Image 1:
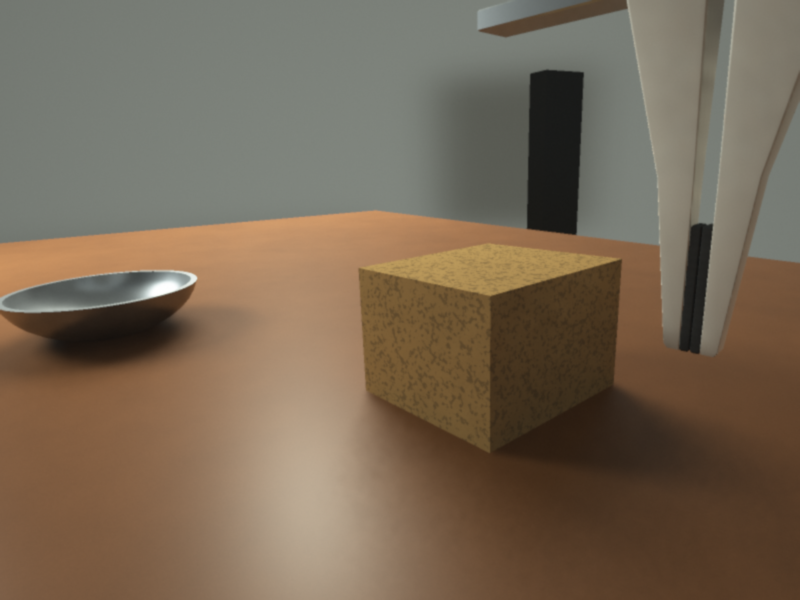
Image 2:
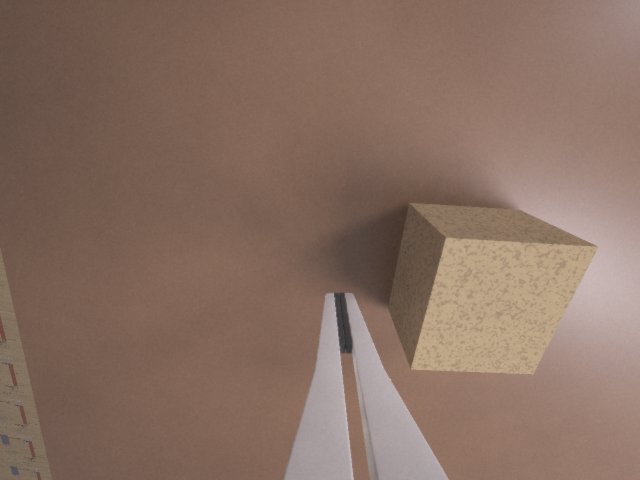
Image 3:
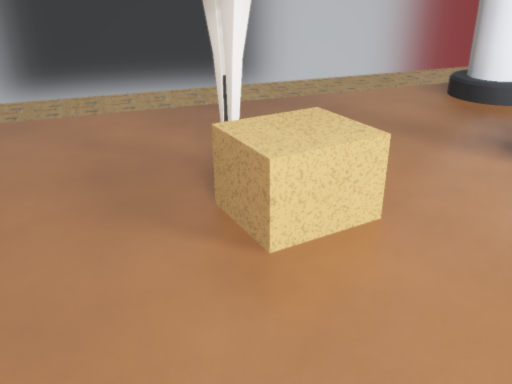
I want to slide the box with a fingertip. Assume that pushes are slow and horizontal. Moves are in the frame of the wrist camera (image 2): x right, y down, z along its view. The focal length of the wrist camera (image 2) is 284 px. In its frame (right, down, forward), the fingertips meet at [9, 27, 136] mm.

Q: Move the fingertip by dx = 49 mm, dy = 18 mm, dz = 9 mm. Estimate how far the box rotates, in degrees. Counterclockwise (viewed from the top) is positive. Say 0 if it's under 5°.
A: 24

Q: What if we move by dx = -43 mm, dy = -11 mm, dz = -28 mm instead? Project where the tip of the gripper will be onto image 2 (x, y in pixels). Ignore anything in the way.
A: [232, 282]
